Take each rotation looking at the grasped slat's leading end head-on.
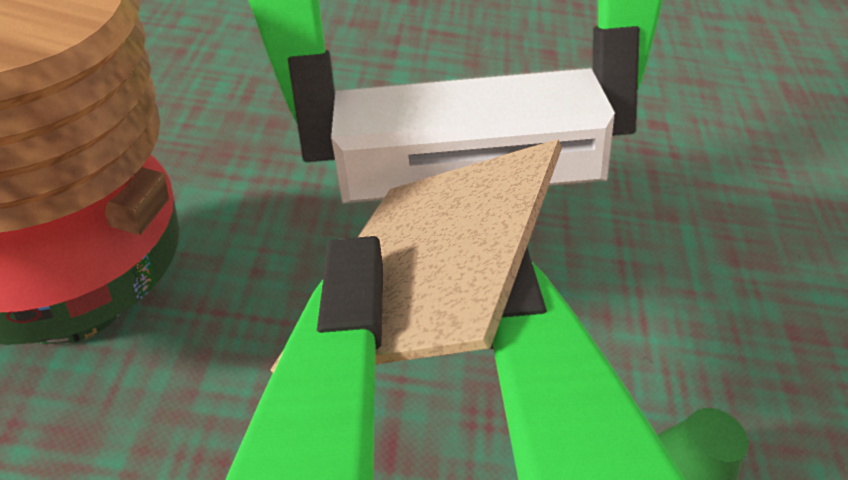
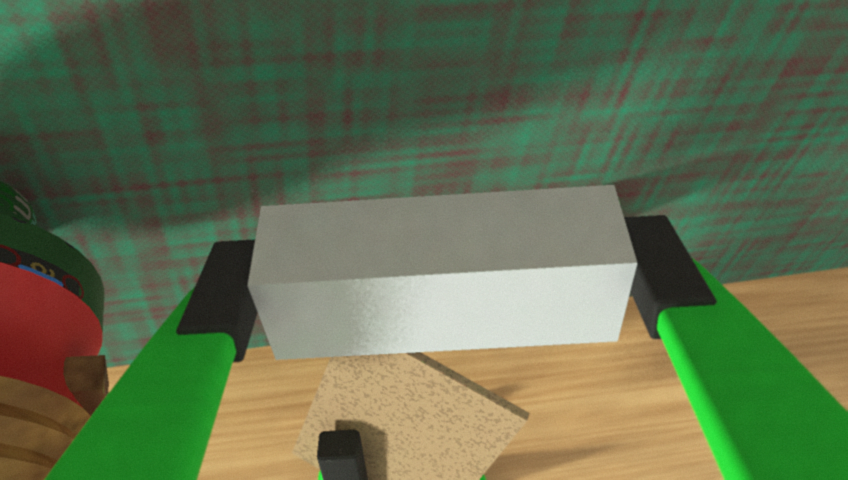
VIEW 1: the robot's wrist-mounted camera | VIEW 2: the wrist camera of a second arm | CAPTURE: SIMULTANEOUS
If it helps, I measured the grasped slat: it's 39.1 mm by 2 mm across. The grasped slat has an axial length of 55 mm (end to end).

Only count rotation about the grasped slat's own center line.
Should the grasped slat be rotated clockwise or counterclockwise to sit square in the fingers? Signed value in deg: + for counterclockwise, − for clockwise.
24
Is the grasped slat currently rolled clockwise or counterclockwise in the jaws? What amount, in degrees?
Clockwise, 24 degrees
